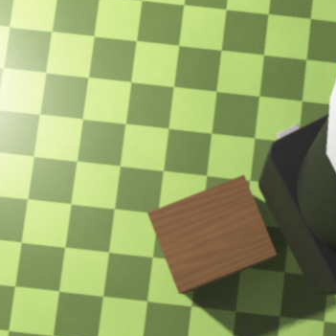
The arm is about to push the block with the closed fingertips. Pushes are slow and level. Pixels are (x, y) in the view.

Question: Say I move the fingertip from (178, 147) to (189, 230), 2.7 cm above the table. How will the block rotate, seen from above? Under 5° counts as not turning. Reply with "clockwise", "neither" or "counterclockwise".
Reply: counterclockwise
